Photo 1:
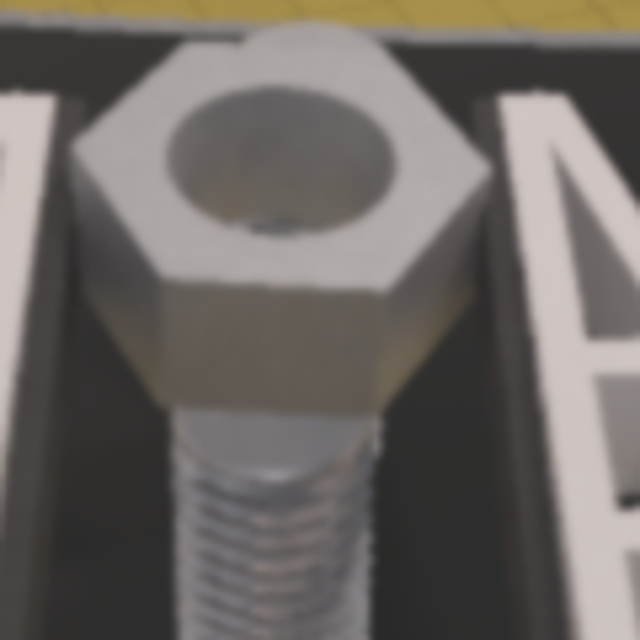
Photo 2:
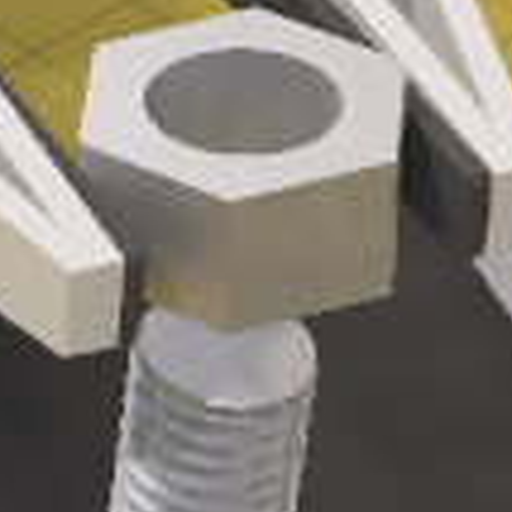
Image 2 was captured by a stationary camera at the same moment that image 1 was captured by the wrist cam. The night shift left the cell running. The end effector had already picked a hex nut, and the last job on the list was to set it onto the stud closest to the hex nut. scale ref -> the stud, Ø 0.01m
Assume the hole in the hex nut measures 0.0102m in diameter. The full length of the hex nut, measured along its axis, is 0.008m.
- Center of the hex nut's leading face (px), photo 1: [273, 293]
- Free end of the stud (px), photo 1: [272, 409]
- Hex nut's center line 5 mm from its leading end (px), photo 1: [277, 215]
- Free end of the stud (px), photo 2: [225, 344]
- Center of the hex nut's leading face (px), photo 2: [240, 237]
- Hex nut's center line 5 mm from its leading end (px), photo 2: [242, 158]
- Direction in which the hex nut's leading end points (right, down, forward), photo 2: [0.07, 0.85, 0.52]
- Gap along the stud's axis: 7.3 mm
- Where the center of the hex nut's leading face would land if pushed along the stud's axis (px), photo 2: [225, 344]
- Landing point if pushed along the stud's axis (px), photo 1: [272, 409]
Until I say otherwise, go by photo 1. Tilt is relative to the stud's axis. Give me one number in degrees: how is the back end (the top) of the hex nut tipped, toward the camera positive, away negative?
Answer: +7°
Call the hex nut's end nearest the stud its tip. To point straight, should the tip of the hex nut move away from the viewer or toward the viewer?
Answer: toward
